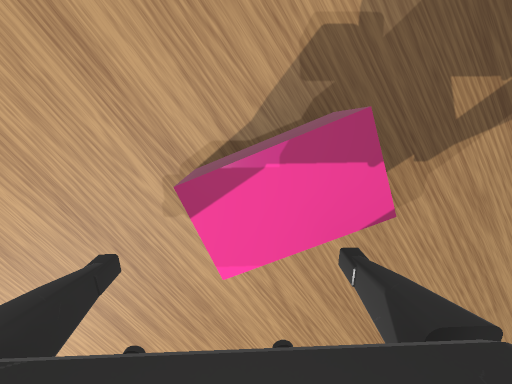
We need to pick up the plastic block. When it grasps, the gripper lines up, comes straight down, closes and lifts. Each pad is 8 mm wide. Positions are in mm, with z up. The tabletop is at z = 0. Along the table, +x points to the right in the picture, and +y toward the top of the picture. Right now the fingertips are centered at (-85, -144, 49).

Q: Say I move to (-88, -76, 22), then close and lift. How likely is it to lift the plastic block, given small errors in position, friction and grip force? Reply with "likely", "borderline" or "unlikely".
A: unlikely

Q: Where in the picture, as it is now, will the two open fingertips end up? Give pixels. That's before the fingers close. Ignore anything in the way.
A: (118, 118) and (326, 116)

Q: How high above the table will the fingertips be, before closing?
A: 22 mm

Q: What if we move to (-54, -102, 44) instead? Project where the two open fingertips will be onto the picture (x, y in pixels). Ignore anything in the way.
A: (176, 178) and (407, 174)

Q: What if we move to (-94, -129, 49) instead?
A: (94, 235) and (323, 230)

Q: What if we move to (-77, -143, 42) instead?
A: (140, 254) and (347, 248)

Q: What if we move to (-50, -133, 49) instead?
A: (189, 241) and (409, 235)
